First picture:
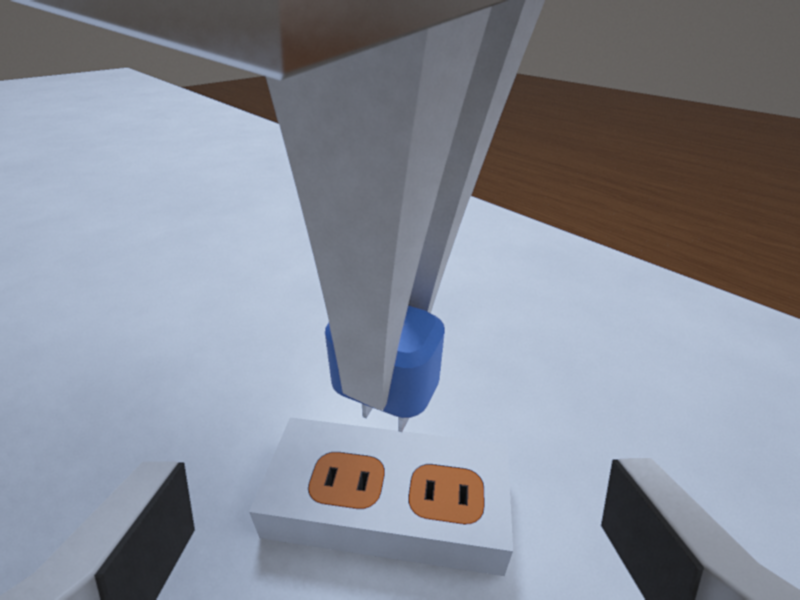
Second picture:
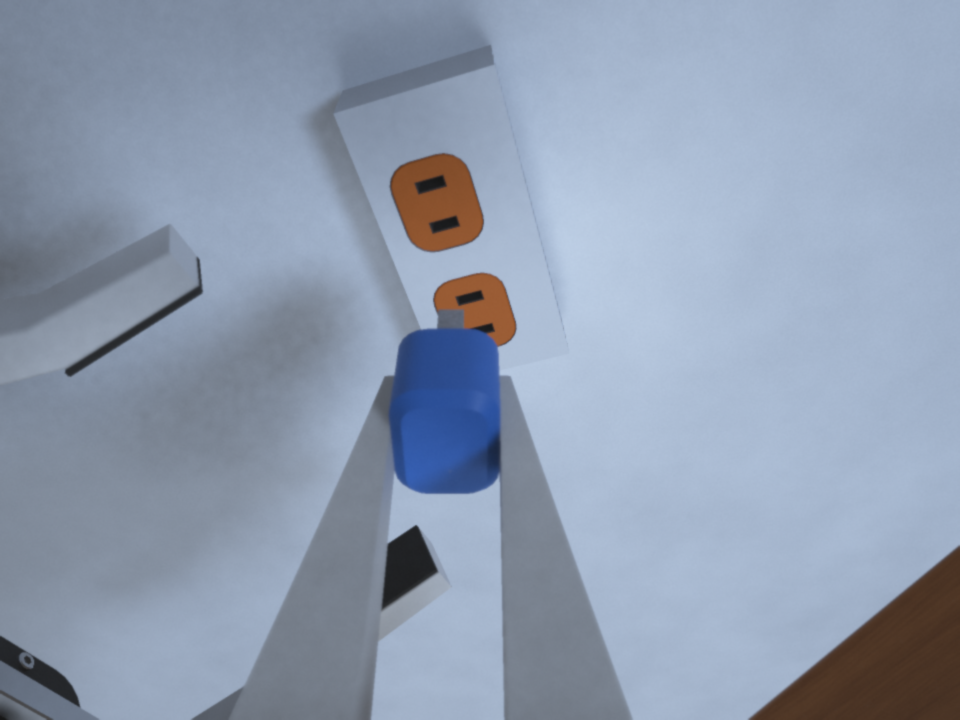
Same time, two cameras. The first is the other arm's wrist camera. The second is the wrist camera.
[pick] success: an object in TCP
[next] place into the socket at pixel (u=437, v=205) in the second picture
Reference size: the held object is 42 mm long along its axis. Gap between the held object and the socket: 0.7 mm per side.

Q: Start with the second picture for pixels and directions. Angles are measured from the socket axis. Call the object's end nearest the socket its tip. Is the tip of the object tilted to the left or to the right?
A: The tip is tilted to the right.
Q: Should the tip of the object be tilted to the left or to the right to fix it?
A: The tip should be tilted to the left.
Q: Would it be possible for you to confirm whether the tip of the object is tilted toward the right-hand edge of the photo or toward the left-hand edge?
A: It is tilted toward the right-hand edge.
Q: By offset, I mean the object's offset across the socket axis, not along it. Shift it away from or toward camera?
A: Toward
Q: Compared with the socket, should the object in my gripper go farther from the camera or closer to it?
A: It should go closer to the camera.
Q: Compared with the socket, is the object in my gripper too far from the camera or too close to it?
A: It's too far from the camera.
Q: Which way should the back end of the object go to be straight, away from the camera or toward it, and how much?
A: Toward the camera, 2 degrees.
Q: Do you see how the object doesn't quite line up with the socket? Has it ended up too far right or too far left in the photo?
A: It's ended up too far right.
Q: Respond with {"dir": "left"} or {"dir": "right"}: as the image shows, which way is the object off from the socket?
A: {"dir": "right"}
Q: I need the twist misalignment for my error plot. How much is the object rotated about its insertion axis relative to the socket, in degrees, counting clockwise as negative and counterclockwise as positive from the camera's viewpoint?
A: -16°
